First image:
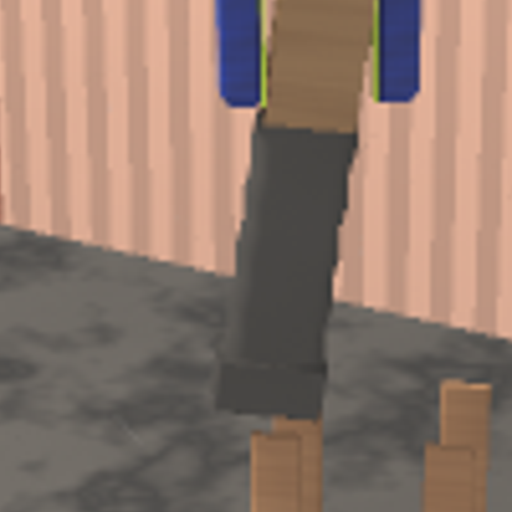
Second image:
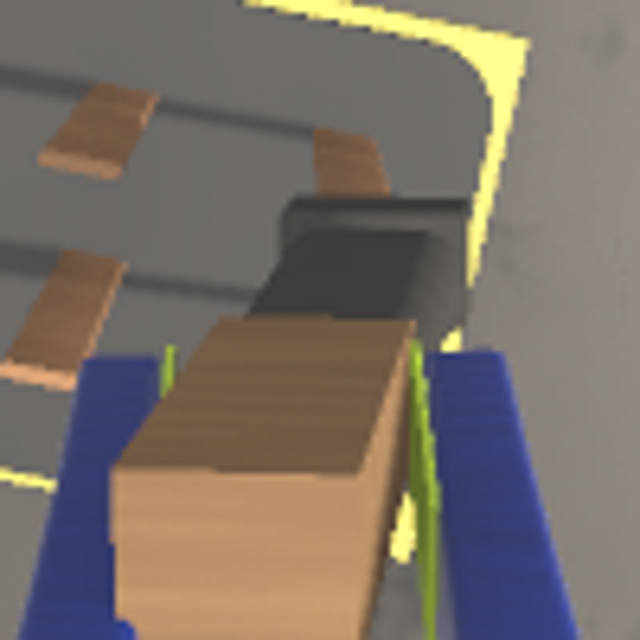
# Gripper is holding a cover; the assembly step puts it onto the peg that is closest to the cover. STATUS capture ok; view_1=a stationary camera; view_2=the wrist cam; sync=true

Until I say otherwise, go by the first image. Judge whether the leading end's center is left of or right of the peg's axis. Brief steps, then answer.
Leading end at (264, 402), peg at (276, 434)
Gap along the axis ≈ 5.3 mm
Pushed straight on, it lands at (264, 428)
Its miss has a component of 11.5 px left
Scale that way ≈ 5.74 px/mm
Offset = 11.5 / 5.74 = 2.0 mm
Answer: Left
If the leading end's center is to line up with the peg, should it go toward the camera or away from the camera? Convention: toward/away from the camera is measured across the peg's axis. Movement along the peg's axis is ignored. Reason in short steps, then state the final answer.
Leading end at (264, 402), peg at (276, 434)
Gap along the axis ≈ 5.3 mm
Pushed straight on, it lands at (264, 428)
Its miss has a component of 5.9 px away from the camera
Scale that way ≈ 2.71 px/mm
Offset = 5.9 / 2.71 = 2.2 mm
Answer: Toward
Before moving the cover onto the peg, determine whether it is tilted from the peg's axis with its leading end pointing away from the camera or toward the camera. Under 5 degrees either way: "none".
none
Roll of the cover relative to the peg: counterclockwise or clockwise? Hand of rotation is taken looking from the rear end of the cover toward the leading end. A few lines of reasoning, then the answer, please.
Across its leading end, its midline runs from (211, 396) to (318, 407)
Matched to the peg, that would run from (211, 391) to (317, 412)
So it's rolled about 13° counterclockwise
Answer: Counterclockwise
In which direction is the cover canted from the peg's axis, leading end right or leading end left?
Left
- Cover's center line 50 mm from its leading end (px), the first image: (305, 132)
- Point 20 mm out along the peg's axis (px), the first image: (276, 331)
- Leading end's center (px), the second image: (380, 252)
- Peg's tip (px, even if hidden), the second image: (360, 221)
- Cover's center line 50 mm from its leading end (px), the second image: (320, 382)
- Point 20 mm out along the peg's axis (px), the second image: (367, 258)
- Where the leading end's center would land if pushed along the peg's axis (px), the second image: (378, 242)
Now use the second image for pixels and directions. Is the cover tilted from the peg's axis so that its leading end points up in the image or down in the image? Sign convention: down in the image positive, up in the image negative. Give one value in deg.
-1
